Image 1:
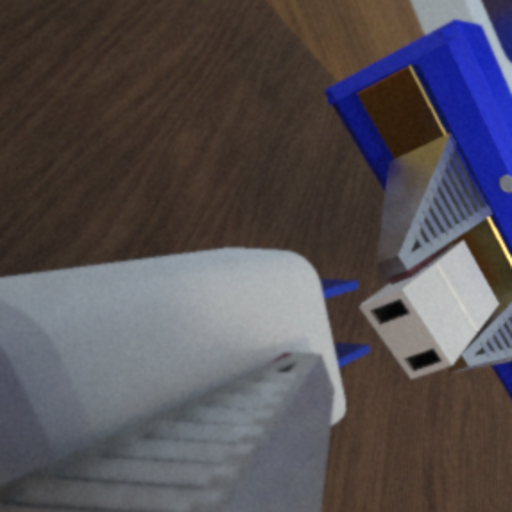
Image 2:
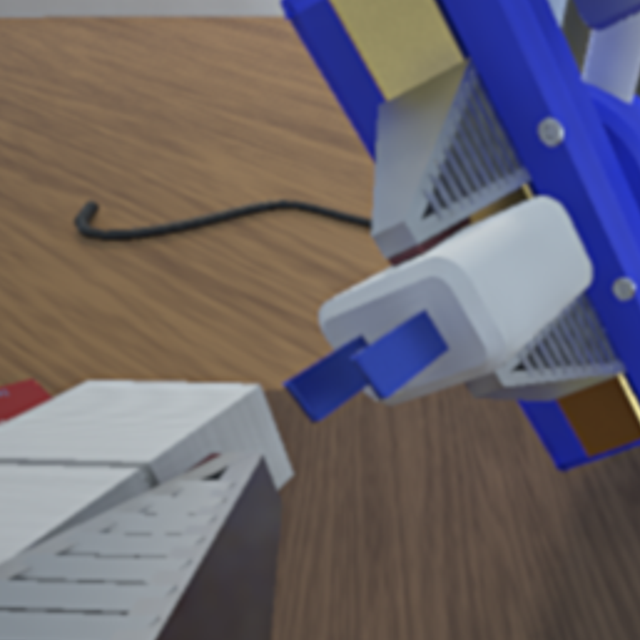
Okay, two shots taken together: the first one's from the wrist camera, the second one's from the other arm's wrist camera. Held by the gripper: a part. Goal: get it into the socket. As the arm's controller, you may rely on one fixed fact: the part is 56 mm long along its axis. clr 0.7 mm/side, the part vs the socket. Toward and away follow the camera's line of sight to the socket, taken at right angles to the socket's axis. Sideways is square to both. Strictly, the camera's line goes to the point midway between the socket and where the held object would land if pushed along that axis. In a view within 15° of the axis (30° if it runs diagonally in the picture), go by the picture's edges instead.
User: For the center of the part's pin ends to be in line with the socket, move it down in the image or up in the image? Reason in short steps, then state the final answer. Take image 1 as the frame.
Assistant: Leading end at (349, 315), socket at (406, 336)
Gap along the axis ≈ 11.2 mm
Pushed straight in, it lands at (377, 294)
Its miss has a component of 51.3 px up in the image
Scale that way ≈ 4.99 px/mm
Offset = 51.3 / 4.99 = 10.3 mm
So: Down
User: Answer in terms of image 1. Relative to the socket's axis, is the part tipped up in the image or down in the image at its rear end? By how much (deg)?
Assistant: 9 deg up
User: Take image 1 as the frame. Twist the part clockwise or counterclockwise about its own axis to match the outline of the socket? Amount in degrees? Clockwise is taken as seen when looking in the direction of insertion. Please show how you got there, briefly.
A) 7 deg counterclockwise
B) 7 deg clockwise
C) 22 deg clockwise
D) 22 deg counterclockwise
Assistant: Across its leading end, its midline runs from (342, 279) to (356, 350)
Matched to the socket, that would run from (329, 281) to (368, 348)
So it's rolled about 22° clockwise
So: D
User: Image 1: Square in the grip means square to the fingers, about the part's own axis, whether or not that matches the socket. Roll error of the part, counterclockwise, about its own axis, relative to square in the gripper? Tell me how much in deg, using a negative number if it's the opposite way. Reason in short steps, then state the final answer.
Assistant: Across its leading end, its midline runs from (342, 279) to (356, 350)
Square in the fingers, that would run from (342, 279) to (356, 350)
So it's rolled about 0°
So: 0
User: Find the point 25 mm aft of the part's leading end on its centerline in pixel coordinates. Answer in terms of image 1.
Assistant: (249, 353)
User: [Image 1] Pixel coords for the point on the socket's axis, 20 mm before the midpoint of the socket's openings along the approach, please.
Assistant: (360, 382)
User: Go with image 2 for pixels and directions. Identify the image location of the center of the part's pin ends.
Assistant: (332, 391)
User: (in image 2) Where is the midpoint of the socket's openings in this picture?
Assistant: (194, 429)
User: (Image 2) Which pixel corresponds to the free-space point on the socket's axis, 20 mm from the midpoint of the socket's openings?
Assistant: (288, 364)
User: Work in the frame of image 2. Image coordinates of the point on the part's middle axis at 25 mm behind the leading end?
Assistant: (434, 320)
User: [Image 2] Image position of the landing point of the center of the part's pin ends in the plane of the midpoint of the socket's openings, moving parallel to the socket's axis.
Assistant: (284, 431)
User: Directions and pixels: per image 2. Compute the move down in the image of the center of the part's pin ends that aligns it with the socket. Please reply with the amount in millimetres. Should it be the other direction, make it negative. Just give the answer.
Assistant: -5.9
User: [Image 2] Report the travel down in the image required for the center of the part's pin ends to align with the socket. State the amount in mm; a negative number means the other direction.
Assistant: -5.9
